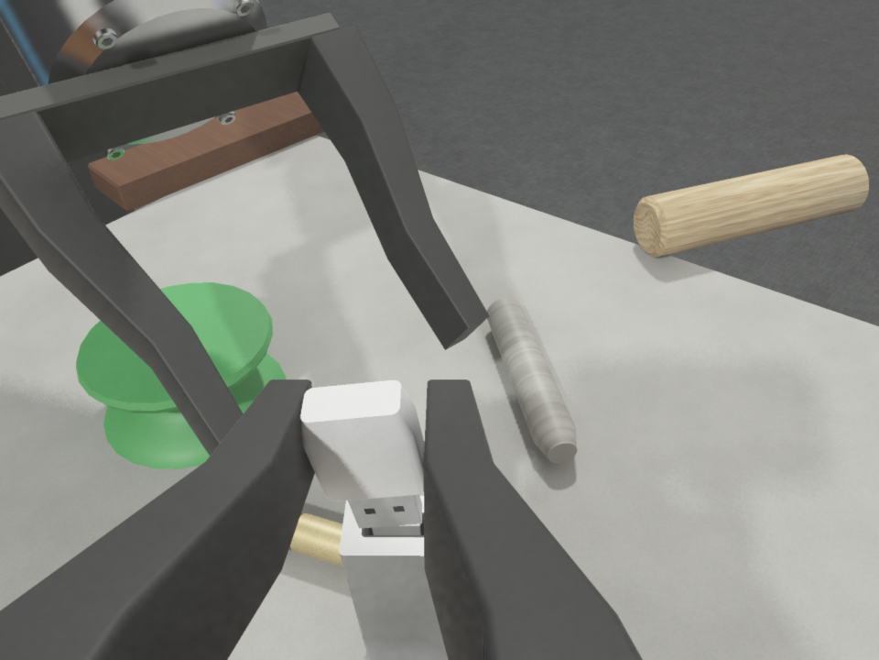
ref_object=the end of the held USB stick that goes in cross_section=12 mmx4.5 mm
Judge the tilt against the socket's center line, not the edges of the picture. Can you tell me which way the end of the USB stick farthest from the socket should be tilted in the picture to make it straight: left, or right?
Right
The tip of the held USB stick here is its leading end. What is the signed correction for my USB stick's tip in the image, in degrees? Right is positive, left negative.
-5°
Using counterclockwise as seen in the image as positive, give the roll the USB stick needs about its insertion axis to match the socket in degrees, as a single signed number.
-2
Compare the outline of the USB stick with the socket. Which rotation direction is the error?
Counterclockwise
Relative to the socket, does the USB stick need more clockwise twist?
Yes.
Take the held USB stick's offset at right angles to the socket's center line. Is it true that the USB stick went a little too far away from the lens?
No
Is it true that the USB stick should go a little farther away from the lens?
Yes
